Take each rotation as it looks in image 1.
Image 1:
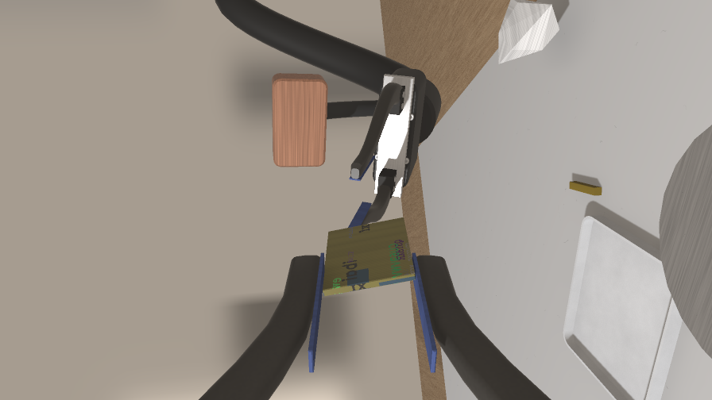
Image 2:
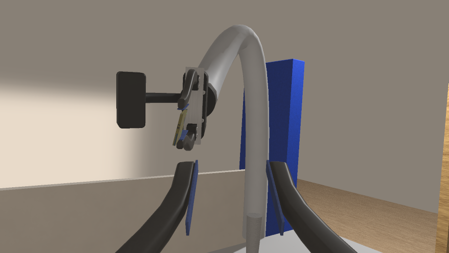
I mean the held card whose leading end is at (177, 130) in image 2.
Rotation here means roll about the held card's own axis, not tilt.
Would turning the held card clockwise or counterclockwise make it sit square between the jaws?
clockwise

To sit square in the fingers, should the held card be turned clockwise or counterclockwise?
clockwise
